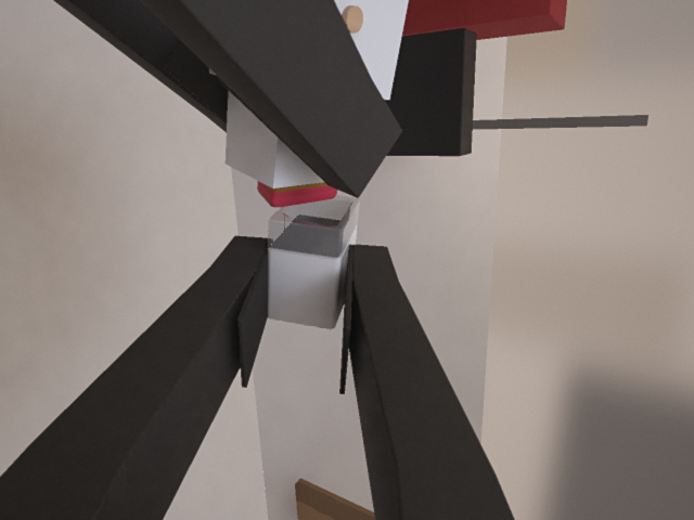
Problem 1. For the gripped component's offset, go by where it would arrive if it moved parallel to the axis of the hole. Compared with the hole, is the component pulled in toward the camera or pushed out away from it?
Pushed out
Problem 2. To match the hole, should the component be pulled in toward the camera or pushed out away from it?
Pulled in
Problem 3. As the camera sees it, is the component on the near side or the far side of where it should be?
the far side
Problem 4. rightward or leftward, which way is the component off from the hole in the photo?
leftward
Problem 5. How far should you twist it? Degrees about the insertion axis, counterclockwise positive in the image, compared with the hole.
+33.9
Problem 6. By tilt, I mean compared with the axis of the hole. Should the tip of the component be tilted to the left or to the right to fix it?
The tip should be tilted to the right.
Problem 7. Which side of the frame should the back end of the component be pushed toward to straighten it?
Left
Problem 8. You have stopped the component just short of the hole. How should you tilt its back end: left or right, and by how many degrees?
Left, 4.3°
